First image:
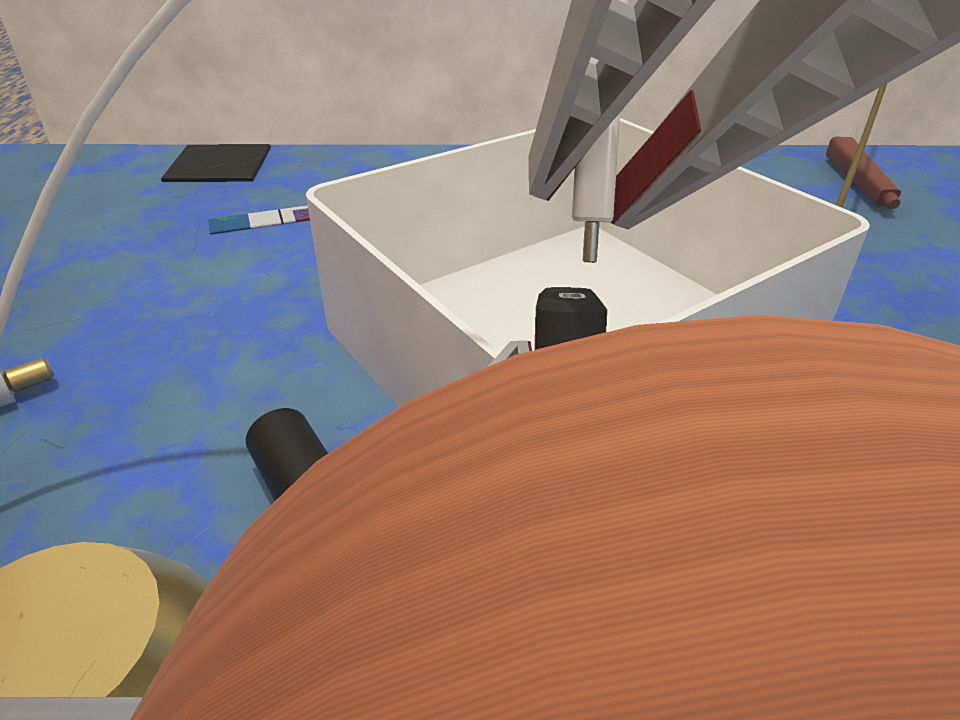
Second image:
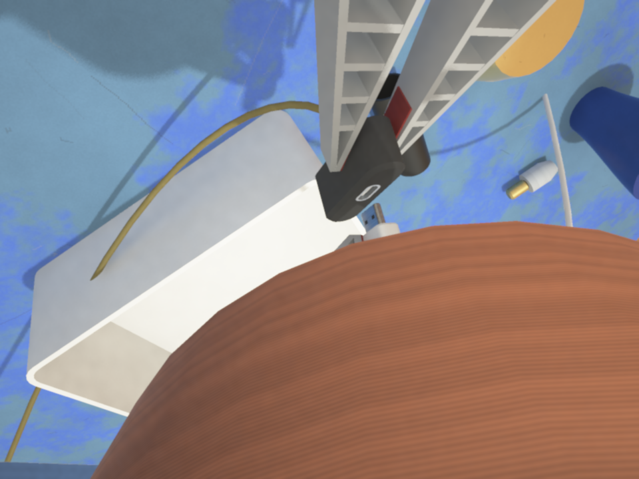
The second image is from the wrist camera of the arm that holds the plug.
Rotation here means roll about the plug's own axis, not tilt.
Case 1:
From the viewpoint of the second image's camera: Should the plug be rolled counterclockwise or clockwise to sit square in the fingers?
counterclockwise
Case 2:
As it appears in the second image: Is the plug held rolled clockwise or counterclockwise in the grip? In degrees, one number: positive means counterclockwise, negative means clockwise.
-27.7
